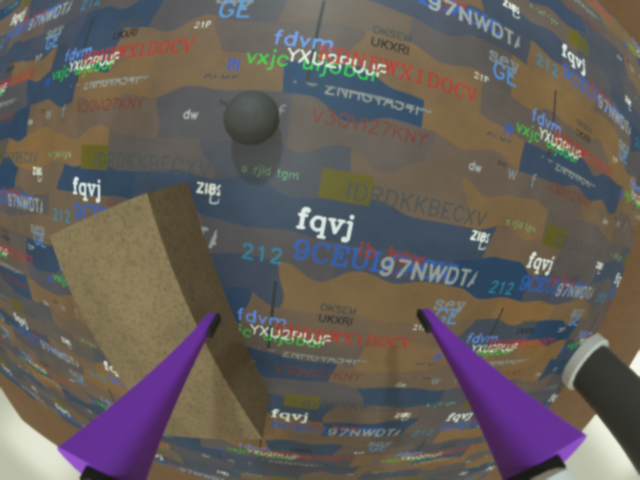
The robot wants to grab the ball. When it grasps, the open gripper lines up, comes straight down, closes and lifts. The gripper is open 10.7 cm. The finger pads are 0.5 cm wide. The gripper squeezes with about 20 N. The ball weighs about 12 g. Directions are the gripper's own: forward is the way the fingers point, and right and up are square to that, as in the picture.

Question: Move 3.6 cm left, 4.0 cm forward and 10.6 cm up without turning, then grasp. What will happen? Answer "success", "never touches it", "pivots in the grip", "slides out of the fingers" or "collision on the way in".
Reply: success

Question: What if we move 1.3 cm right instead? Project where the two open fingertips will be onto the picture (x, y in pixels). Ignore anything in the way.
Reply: [244, 317] and [438, 310]

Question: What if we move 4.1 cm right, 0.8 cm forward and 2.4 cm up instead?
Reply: [293, 271] and [479, 263]

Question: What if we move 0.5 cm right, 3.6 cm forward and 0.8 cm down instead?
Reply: [246, 297] and [404, 293]

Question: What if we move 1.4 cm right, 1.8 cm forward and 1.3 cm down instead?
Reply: [253, 319] and [424, 312]
